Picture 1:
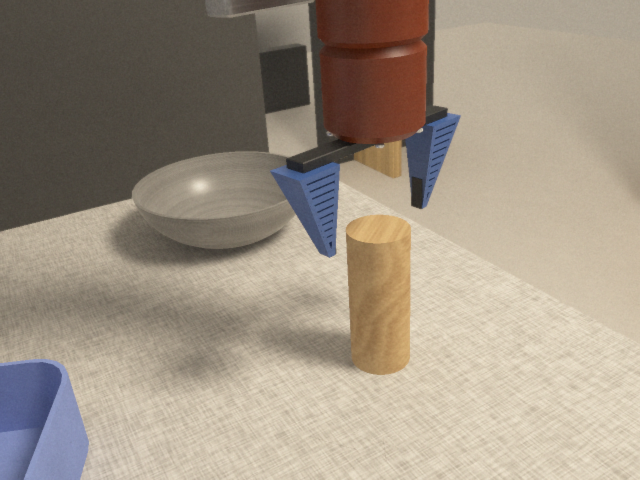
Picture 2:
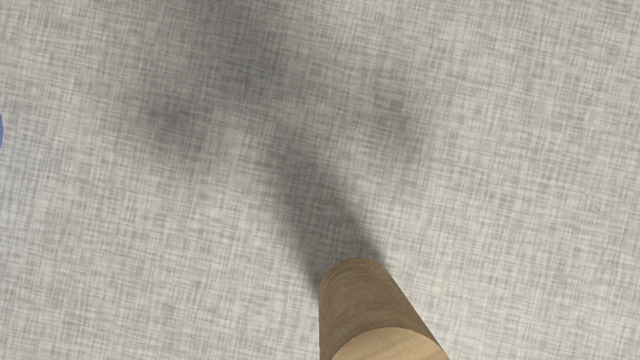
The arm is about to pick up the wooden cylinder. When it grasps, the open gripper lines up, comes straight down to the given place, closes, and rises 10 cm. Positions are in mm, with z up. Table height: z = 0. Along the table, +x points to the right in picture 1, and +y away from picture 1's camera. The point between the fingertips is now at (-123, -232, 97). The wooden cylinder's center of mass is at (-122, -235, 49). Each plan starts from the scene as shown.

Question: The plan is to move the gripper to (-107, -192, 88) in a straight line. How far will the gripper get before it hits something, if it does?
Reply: About 24 mm

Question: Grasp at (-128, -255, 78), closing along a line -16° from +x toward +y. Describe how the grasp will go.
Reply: It slips out as the fingers close.

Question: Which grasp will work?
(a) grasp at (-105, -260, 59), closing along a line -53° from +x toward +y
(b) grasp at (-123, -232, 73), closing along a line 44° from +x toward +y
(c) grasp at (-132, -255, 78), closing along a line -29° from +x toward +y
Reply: (b)

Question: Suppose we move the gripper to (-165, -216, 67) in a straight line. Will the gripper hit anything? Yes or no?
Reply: No

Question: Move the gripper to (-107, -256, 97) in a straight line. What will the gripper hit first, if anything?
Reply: Nothing

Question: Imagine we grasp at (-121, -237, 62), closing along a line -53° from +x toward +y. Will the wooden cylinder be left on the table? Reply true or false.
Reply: false

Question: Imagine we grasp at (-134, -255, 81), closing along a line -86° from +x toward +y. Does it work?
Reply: No

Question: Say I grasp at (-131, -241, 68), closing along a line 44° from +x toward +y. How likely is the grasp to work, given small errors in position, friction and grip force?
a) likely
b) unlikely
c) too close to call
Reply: a

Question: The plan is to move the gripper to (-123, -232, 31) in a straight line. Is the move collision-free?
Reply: No.

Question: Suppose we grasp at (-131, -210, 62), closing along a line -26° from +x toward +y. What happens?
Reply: A finger catches its edge, and pushes it aside.

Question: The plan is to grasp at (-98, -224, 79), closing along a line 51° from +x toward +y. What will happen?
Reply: A finger hits the wooden cylinder on the way in.

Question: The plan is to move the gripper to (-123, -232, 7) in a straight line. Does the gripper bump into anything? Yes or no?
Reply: Yes
